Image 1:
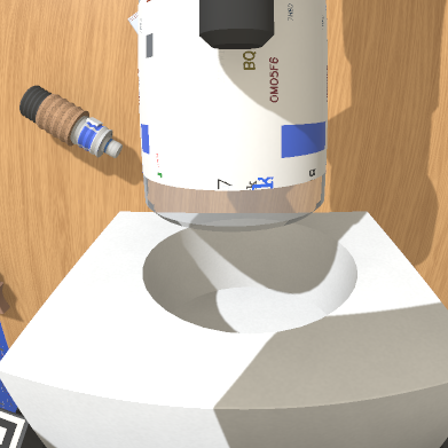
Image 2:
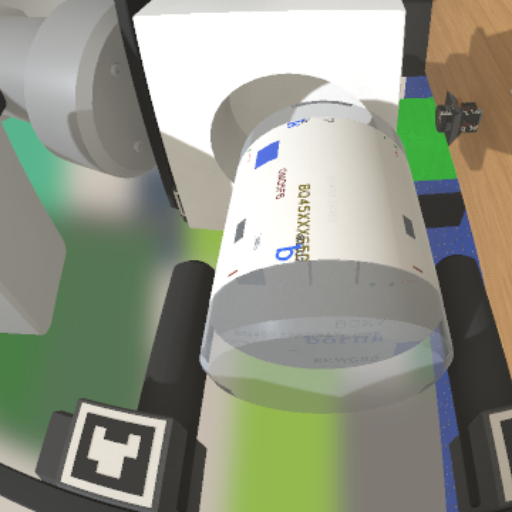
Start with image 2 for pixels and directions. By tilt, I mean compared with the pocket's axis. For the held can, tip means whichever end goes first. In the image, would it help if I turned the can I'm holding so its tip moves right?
Yes
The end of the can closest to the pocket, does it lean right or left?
It leans left.
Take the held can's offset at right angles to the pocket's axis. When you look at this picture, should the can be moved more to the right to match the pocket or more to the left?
left
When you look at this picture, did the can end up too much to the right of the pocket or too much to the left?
right
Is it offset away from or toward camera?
Toward
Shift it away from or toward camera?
Away
